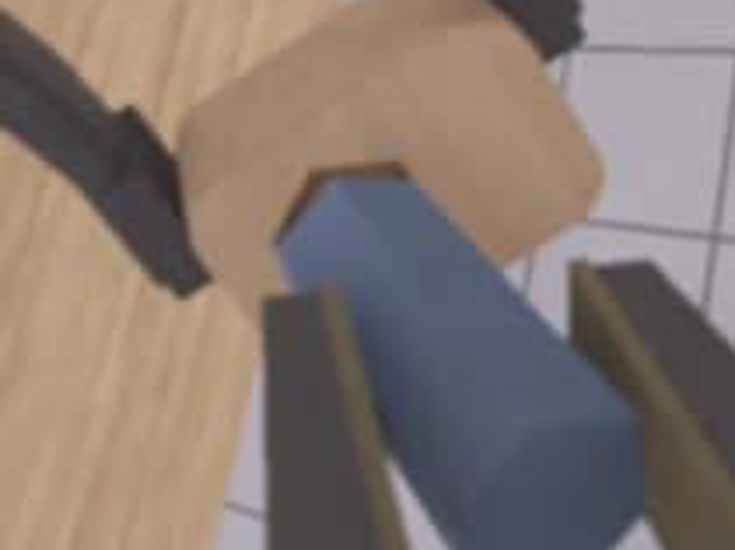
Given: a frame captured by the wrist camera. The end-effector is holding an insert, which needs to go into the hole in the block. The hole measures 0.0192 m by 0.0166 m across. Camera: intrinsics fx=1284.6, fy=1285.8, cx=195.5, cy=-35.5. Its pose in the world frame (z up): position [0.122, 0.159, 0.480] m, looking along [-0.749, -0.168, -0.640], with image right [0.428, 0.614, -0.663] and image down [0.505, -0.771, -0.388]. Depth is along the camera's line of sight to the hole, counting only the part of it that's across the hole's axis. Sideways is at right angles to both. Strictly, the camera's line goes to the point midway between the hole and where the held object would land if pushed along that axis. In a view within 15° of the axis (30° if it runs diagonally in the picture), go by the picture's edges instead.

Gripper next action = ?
Swing the insert's rear end 9 deg to the left and 6 deg toward the viewer, pivoting on its tip. Roll it 14 deg anticlockwise, as seen from its rear end. Shift the insert 0.7 mm to the right and 6.6 mm away from the viewer. Then push it straight in.
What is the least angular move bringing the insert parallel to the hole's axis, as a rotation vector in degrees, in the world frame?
[2, -9, -5]
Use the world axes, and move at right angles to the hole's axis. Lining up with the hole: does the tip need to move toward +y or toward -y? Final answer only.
-y
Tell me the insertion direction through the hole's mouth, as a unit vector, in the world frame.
[-0.90, 0.00, -0.43]
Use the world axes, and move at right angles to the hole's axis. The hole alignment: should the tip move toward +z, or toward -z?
-z
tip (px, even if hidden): (356, 248)
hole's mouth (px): (357, 233)
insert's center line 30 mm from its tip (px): (512, 449)
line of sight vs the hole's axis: 31 deg
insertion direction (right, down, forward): [-0.10, -0.29, 0.95]
